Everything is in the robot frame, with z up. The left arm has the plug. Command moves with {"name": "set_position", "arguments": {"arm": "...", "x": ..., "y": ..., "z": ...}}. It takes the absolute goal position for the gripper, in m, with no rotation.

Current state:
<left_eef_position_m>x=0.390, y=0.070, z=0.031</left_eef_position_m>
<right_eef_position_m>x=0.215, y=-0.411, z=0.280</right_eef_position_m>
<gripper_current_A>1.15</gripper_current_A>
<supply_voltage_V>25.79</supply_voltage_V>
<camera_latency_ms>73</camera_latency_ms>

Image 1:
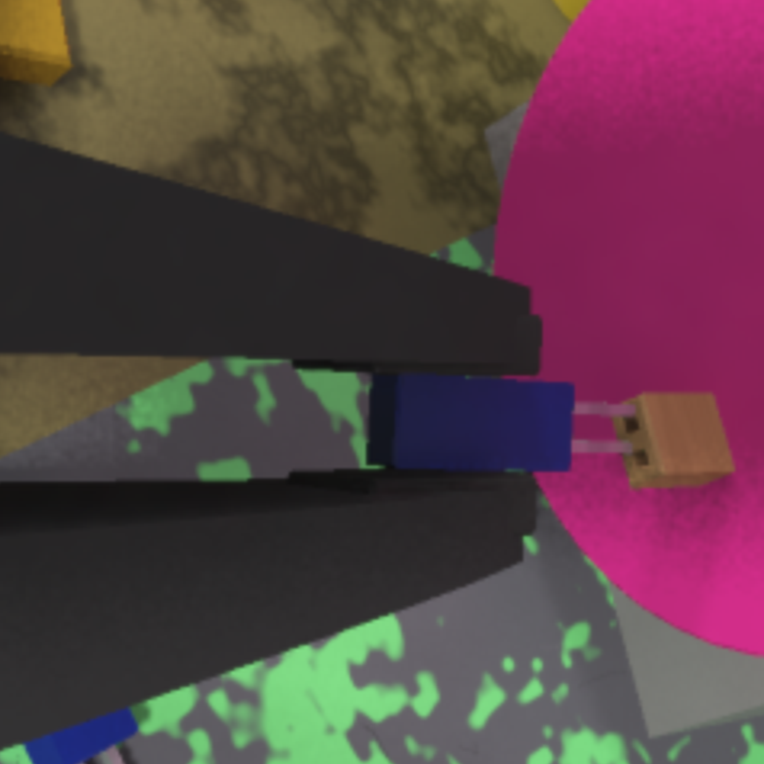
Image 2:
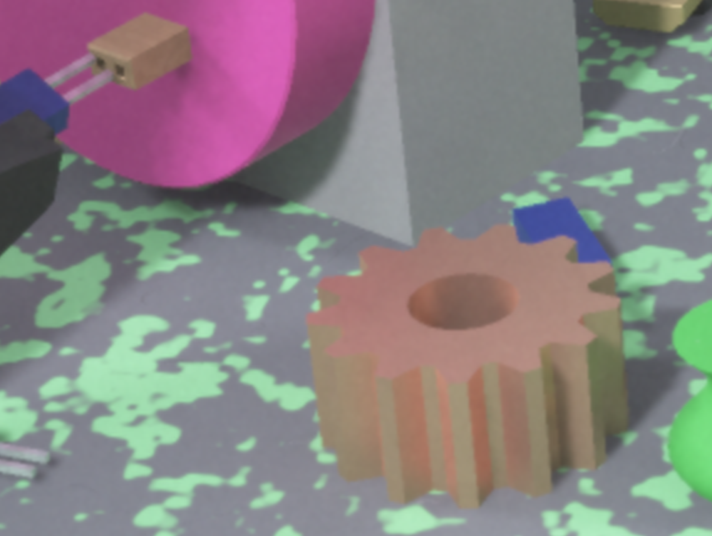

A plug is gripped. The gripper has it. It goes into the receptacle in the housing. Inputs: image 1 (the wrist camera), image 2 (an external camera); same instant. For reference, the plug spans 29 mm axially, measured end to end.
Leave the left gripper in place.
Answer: {"name": "set_position", "arguments": {"arm": "left", "x": 0.390, "y": 0.070, "z": 0.031}}
